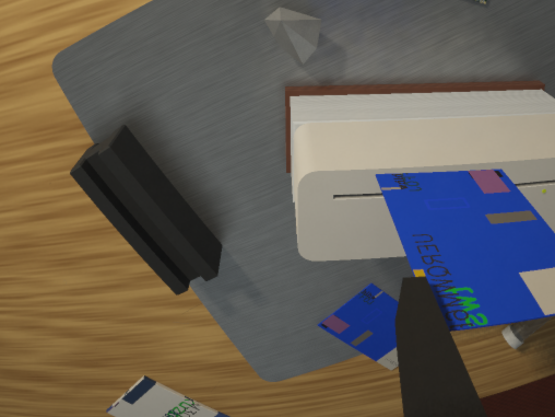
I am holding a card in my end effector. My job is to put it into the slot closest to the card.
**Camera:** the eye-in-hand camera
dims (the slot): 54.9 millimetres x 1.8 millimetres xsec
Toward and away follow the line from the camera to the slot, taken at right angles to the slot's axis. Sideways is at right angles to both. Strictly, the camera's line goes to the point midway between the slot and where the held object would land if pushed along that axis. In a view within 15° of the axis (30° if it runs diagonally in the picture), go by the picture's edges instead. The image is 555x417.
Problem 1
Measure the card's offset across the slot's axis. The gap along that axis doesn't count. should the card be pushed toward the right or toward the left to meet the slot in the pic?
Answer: toward the left
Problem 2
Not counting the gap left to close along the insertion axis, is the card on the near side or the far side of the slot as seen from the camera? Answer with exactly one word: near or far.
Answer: near
